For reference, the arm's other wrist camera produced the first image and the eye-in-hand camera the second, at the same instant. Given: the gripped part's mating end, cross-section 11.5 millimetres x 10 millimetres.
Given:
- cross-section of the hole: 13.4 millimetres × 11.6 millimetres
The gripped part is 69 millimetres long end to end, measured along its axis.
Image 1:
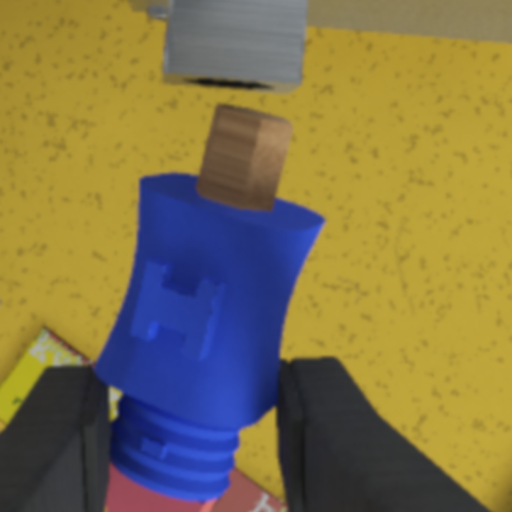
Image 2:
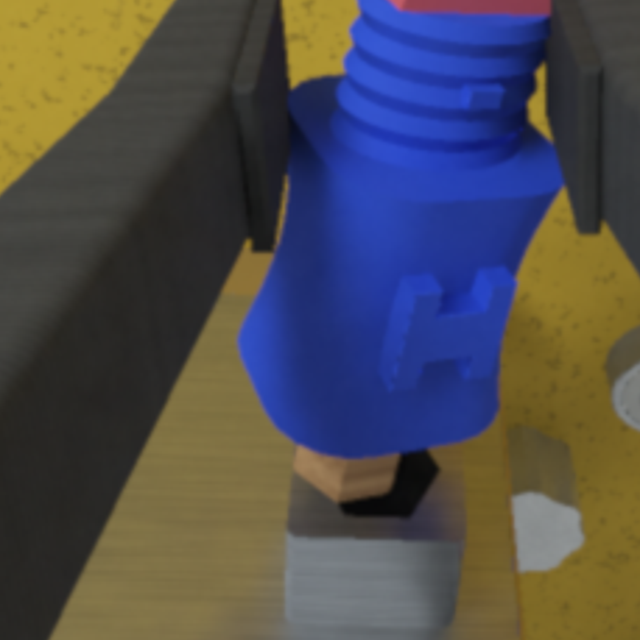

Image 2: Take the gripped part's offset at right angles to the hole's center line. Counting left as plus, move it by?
-3.6 mm

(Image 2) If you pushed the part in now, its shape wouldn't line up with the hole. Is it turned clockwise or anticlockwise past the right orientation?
It's turned anticlockwise past it.

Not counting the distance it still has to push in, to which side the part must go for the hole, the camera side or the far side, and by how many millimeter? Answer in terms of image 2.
To the far side, 2.4 mm.

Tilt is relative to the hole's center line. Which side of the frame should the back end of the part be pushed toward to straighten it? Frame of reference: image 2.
Left

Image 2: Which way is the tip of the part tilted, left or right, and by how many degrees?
Left, 8 degrees

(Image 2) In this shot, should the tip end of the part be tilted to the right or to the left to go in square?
It should be tilted to the right.

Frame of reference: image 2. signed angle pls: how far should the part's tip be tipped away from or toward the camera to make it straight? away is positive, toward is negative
+11°

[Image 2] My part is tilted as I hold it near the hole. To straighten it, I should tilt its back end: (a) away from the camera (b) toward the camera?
b

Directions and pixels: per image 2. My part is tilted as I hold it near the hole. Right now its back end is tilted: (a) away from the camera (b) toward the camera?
a
